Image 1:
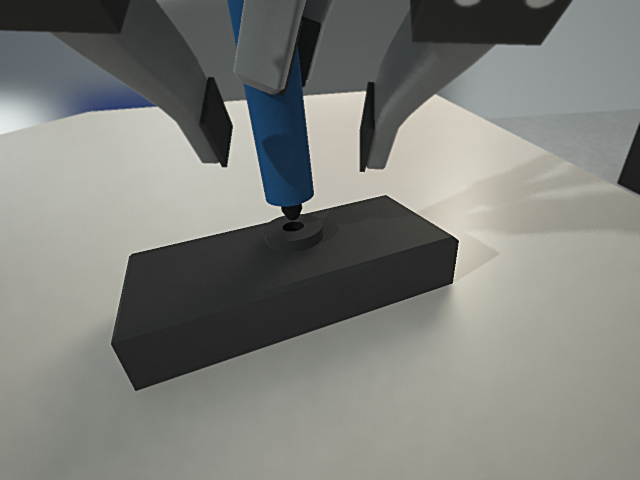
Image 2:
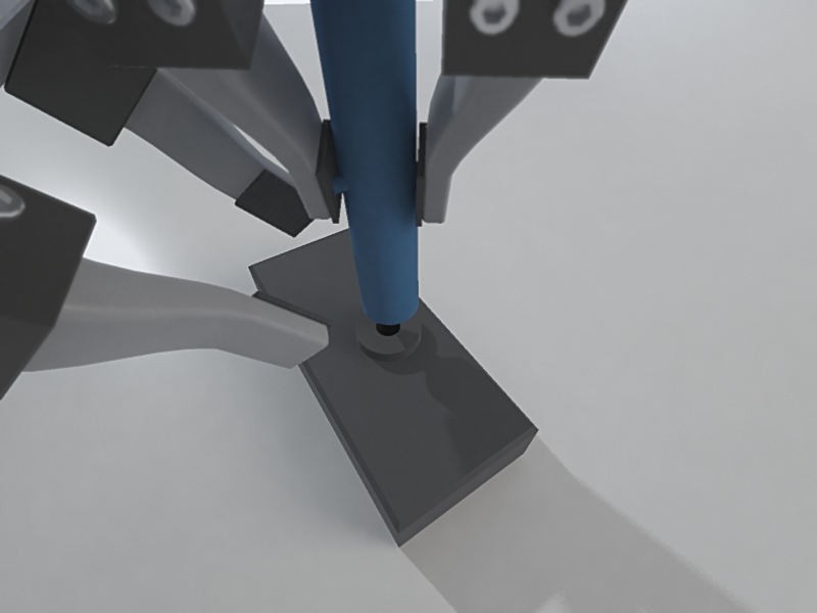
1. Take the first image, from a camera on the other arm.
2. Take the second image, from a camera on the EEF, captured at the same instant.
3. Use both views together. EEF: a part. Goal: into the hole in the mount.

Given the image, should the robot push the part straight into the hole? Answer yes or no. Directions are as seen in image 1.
No. Shift the part 1.2 mm to the near side. Then slide it straight in.
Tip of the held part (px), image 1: [293, 217]
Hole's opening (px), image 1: [293, 226]
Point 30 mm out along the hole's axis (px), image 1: [282, 142]
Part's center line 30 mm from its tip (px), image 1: [280, 133]
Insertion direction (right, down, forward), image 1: [0.07, 0.87, 0.49]
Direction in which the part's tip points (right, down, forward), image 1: [0.09, 0.85, 0.52]
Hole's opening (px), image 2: [388, 326]
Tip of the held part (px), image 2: [392, 320]
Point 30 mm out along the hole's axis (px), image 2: [385, 256]
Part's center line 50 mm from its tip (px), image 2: [379, 177]
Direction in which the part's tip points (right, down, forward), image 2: [0.03, 0.66, 0.75]
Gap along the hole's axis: 2.8 mm
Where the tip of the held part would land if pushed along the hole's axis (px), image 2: [392, 326]
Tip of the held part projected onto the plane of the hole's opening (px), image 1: [294, 224]
